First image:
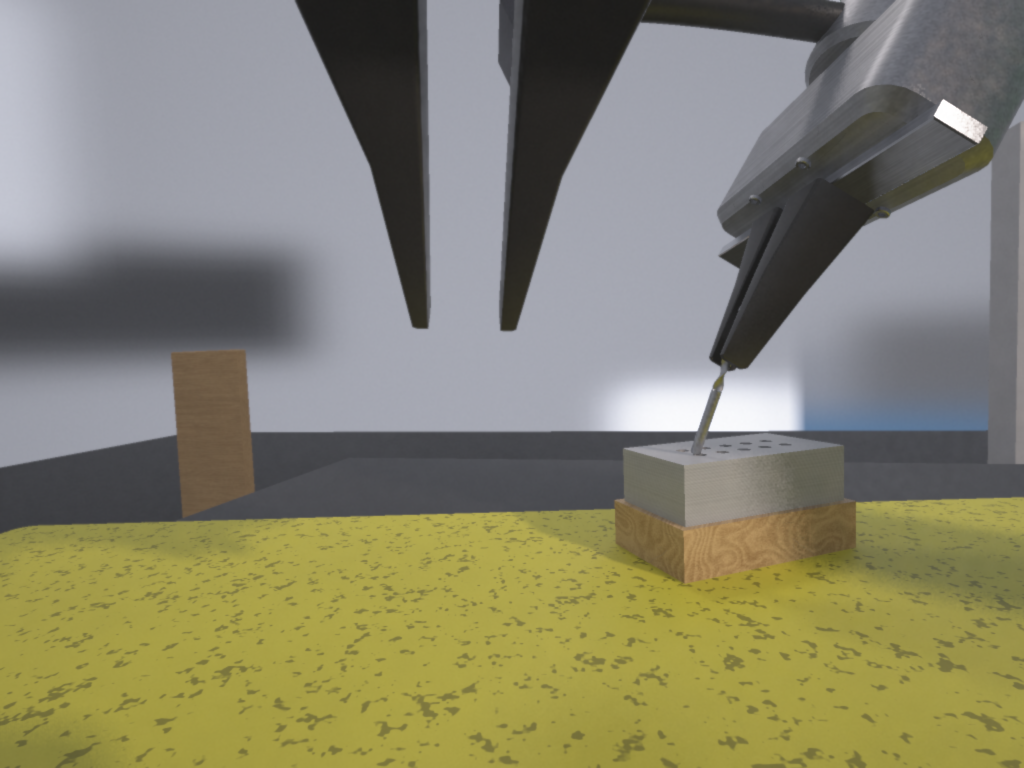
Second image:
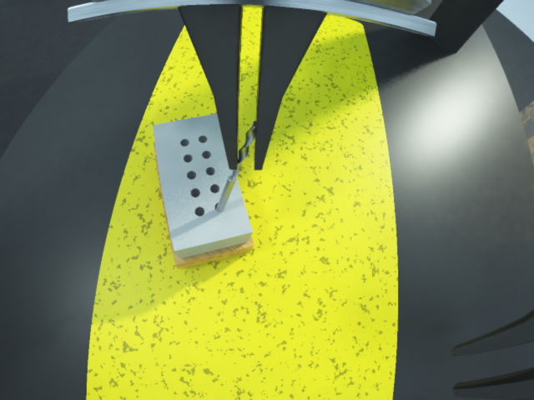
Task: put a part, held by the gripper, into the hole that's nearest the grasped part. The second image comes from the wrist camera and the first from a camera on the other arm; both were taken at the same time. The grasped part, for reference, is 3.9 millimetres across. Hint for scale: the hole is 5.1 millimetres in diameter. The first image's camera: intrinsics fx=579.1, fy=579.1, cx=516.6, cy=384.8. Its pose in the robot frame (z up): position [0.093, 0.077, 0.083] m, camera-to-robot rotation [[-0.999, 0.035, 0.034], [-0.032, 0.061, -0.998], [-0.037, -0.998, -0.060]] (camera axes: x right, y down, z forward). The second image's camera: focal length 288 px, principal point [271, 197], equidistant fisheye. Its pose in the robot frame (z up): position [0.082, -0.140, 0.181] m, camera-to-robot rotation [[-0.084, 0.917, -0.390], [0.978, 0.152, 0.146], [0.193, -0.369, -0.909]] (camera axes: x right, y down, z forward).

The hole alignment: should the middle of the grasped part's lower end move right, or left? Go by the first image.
right
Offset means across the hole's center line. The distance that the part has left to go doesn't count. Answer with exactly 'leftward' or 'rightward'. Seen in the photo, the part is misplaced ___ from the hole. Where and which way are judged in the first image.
leftward
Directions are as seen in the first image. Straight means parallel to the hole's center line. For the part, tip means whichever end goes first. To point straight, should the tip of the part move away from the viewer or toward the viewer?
toward
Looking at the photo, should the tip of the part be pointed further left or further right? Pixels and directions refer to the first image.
It should be pointed further right.
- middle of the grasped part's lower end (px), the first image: [695, 453]
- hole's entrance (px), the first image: [699, 454]
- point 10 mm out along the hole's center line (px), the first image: [699, 428]
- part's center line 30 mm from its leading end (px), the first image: [720, 378]
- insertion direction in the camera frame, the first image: [0.04, 1.00, 0.06]
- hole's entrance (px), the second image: [219, 207]
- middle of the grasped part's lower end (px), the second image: [219, 210]
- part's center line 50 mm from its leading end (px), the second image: [249, 137]
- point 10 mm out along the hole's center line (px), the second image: [220, 200]
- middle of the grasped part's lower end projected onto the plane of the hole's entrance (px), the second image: [219, 210]
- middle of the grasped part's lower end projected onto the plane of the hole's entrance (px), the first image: [695, 455]
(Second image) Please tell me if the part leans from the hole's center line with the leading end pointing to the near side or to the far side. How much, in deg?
near side, 16°
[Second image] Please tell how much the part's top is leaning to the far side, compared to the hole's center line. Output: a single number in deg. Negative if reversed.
+16
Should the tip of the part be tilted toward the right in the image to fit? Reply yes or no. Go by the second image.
yes
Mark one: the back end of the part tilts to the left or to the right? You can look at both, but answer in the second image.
right
